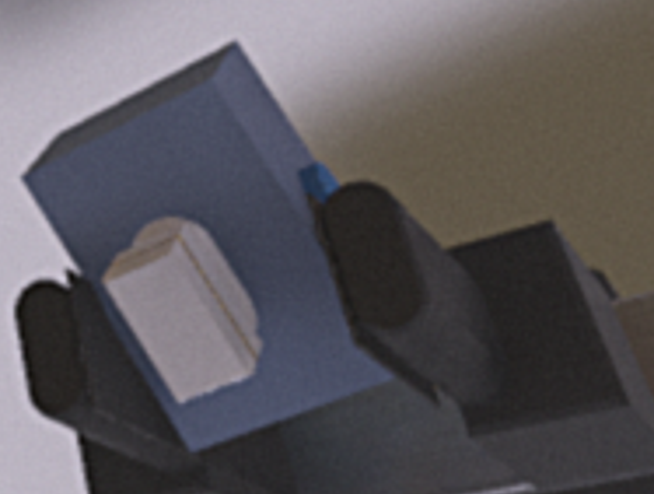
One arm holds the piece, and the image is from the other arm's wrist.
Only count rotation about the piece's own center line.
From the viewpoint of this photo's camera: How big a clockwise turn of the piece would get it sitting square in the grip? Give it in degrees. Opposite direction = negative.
+7

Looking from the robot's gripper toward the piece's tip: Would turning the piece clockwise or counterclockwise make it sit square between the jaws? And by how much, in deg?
Counterclockwise, 7°
